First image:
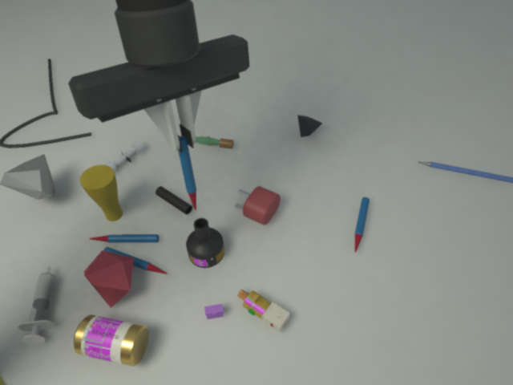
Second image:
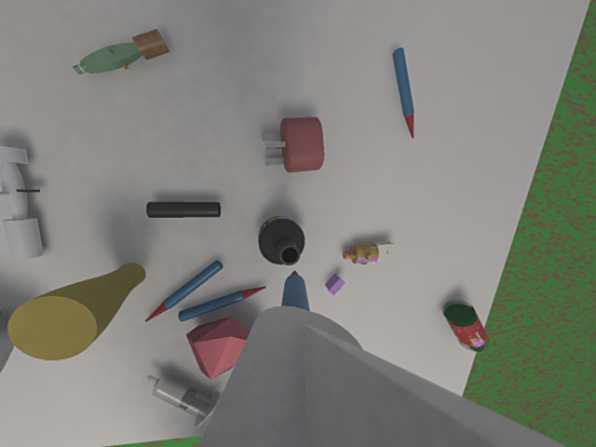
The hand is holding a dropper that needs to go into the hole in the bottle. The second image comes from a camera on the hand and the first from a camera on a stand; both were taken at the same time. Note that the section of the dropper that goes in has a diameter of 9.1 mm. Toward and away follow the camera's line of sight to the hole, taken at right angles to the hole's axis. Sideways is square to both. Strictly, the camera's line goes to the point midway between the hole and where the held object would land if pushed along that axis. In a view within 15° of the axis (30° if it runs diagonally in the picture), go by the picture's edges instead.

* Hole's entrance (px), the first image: [200, 223]
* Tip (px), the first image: [195, 209]
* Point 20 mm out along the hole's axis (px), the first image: [198, 212]
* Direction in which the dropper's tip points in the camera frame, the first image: [0.07, 0.81, 0.58]
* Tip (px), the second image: [294, 271]
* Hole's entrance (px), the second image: [289, 255]
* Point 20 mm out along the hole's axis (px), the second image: [295, 264]
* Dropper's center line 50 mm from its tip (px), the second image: [295, 305]
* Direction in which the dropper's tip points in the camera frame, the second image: [-0.02, -0.01, 1.00]
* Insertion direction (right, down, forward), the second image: [-0.22, -0.16, 0.96]
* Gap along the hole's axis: 26.4 mm
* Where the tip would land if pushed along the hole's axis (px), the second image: [287, 258]
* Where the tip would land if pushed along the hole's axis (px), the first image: [198, 224]

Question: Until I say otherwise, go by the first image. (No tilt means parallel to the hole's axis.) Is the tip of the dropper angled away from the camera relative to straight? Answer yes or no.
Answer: no

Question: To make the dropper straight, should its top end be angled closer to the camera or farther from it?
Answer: It should be angled closer to the camera.

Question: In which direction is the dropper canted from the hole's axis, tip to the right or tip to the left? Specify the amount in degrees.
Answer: 0 deg

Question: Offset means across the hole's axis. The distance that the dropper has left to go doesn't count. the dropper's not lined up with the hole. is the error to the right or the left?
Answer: to the left

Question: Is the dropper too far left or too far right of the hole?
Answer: left

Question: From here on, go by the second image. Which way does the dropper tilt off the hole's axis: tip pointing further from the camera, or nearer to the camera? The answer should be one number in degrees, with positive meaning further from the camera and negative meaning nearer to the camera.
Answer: +13

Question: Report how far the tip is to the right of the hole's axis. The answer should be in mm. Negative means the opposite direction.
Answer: -2.5

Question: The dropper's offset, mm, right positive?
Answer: -2.5 mm
